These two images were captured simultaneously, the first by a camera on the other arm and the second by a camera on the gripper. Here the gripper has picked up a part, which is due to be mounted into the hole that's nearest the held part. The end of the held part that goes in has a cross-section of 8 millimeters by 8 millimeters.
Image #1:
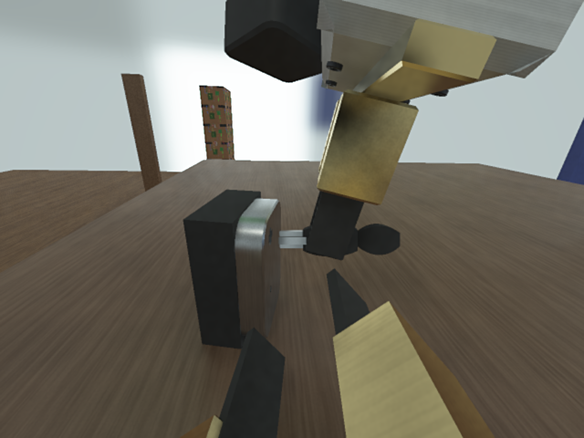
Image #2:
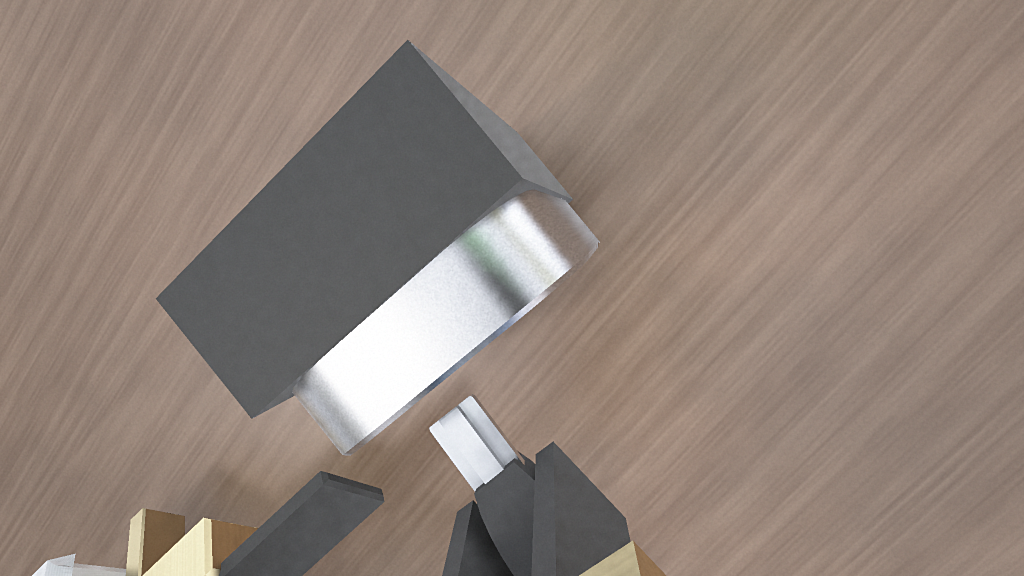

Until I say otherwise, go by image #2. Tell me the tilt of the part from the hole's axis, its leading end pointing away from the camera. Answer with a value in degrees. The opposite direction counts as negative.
4.6
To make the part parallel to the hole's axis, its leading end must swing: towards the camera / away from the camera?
Towards
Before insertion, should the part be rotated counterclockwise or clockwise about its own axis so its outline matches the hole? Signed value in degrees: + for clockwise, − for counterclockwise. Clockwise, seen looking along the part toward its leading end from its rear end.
-15.0
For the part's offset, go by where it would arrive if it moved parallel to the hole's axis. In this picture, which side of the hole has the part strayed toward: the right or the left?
It has strayed toward the right.
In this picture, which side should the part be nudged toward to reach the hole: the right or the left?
It should be nudged toward the left.
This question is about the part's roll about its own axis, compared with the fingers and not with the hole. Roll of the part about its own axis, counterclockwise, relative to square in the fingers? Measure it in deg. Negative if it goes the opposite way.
-15.0
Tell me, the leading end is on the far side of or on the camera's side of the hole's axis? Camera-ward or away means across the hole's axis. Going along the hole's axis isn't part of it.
Far side
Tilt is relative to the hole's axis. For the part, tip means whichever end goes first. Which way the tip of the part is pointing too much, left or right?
It points too much to the right.
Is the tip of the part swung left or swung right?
It's swung right.
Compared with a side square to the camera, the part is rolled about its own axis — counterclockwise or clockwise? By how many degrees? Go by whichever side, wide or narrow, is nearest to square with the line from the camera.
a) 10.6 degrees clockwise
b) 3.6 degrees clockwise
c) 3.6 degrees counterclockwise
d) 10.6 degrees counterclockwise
d
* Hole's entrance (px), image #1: (270, 236)
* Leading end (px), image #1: (280, 239)
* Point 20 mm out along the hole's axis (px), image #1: (312, 239)
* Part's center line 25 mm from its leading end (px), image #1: (333, 239)
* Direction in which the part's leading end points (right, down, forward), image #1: [-0.99, 0.01, 0.14]
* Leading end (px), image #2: (451, 410)
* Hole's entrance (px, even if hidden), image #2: (423, 395)
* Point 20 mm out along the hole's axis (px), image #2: (508, 500)
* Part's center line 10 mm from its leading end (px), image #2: (491, 464)
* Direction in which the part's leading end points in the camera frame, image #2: [-0.62, -0.78, 0.12]
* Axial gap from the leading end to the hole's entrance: 4.5 mm
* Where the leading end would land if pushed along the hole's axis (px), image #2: (432, 387)
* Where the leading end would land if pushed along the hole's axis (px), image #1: (270, 238)
